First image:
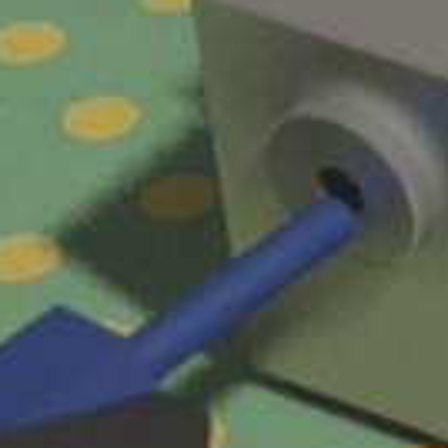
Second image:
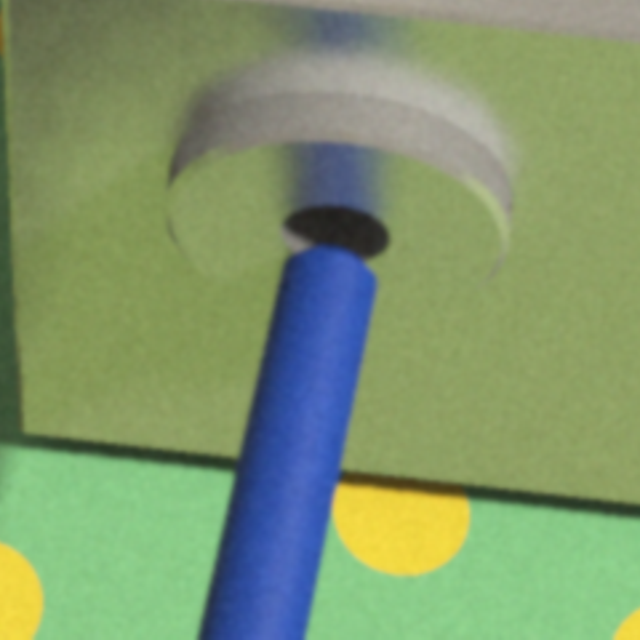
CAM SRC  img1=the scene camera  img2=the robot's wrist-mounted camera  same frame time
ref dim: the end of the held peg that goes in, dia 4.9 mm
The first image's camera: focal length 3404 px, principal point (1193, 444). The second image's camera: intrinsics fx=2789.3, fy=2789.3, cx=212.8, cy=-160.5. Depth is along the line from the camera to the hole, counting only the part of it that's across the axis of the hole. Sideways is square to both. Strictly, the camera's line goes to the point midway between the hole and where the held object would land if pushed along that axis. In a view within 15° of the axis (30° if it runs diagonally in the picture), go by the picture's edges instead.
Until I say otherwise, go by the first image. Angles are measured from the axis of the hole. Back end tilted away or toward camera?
away
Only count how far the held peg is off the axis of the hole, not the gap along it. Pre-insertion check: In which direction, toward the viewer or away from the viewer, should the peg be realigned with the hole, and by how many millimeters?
Toward the viewer, 1.8 mm
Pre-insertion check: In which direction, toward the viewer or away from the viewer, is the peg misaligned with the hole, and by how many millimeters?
Away from the viewer, 1.8 mm
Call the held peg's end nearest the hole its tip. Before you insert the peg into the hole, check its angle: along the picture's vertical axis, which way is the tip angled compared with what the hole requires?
Down
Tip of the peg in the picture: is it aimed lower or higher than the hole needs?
lower
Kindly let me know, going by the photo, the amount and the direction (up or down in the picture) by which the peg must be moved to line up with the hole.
Up, 1.6 mm
